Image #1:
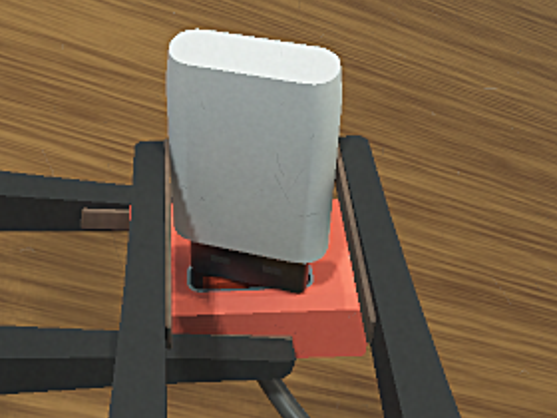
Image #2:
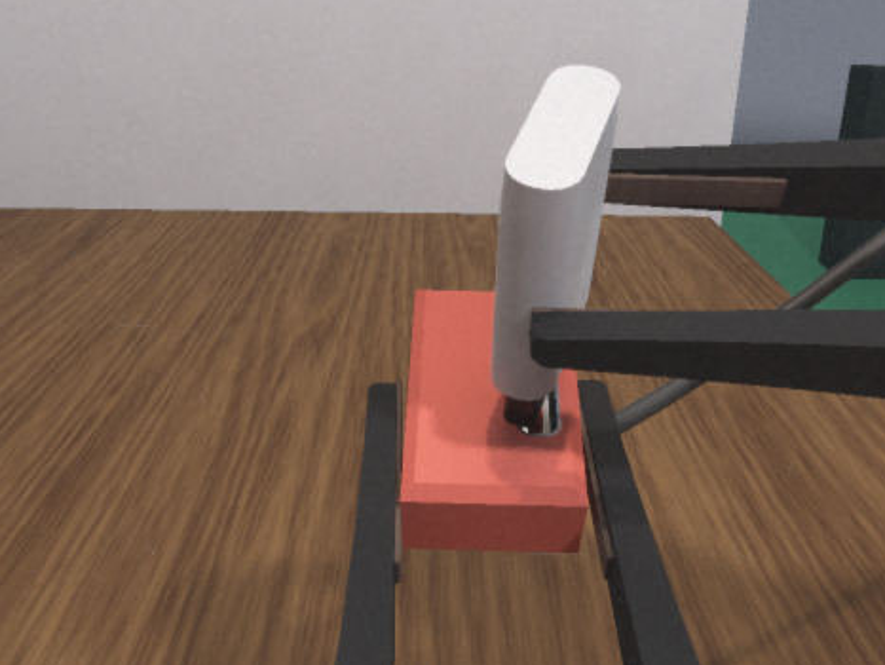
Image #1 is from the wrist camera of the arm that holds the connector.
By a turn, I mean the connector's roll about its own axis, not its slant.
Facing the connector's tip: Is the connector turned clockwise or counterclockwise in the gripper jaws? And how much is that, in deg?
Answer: Counterclockwise, 18°
